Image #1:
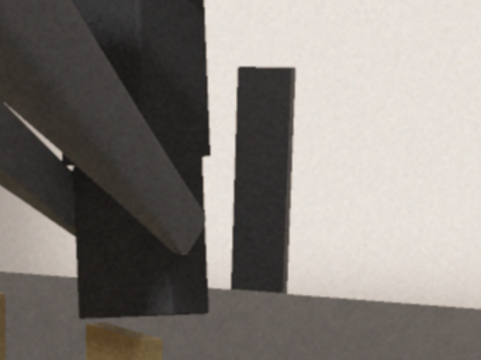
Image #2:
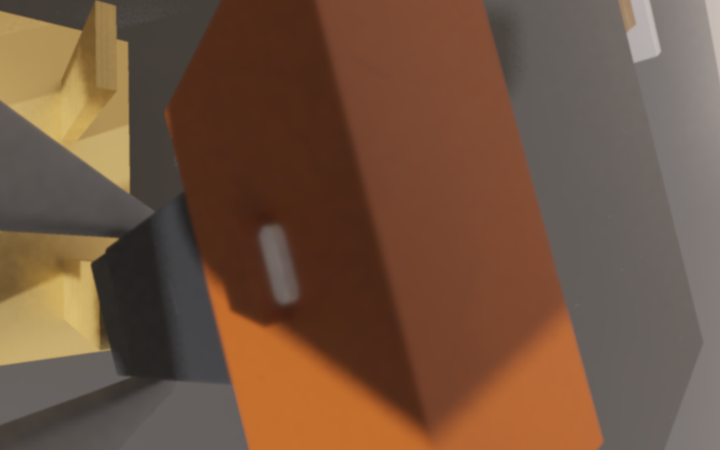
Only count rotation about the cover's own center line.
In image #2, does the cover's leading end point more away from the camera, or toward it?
away
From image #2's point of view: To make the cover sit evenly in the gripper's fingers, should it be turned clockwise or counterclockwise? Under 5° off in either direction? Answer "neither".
clockwise
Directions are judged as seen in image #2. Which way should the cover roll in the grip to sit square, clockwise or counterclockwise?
clockwise
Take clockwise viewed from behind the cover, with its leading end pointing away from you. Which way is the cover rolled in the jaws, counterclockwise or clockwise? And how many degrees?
counterclockwise, 9°
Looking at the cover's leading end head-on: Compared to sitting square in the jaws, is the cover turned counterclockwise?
no
